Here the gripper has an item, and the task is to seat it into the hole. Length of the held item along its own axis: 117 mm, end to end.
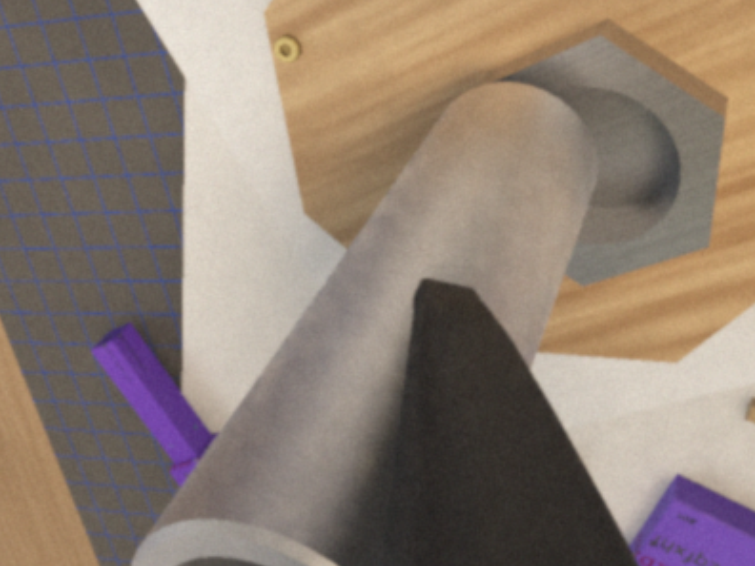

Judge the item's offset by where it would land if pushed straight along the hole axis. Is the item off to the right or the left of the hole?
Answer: It's off to the left.
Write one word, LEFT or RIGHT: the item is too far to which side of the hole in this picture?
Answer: LEFT
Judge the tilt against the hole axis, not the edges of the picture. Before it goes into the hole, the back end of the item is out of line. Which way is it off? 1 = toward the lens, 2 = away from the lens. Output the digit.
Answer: 2
